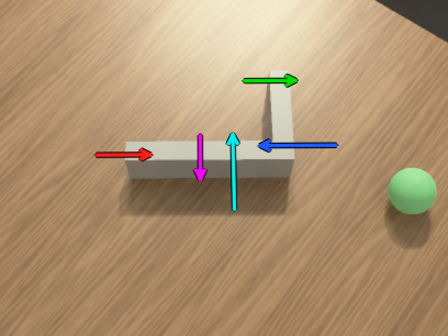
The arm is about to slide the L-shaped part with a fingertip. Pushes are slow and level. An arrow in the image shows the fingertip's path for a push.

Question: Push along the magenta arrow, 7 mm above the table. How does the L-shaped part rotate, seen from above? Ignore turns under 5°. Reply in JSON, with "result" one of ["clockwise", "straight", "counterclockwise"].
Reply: {"result": "counterclockwise"}
